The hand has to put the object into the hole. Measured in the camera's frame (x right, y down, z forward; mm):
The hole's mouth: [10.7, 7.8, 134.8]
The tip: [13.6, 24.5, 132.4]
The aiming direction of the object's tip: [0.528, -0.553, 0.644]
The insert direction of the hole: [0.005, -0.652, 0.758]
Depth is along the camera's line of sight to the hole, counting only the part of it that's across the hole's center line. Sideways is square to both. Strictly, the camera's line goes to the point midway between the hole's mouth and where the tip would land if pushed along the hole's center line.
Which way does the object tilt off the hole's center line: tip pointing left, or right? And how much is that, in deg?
Right, 31°
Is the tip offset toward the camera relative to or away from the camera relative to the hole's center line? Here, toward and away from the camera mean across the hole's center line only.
Away
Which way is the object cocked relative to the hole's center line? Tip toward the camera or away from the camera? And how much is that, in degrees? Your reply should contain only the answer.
Away, 4°
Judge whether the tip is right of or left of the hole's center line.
Right
